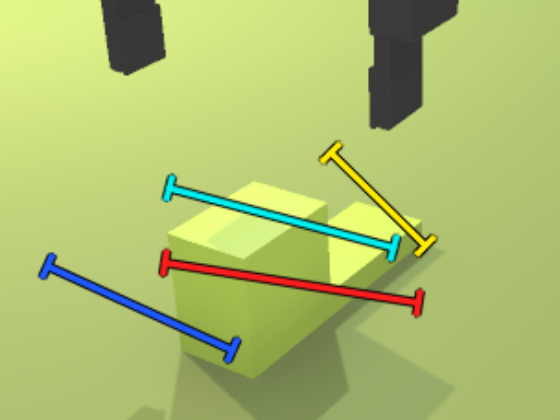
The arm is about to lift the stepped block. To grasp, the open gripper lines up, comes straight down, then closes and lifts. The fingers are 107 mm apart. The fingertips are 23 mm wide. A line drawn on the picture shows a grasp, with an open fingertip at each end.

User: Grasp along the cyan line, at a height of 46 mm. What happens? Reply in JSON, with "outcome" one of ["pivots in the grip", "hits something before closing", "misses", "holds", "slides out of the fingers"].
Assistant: {"outcome": "holds"}
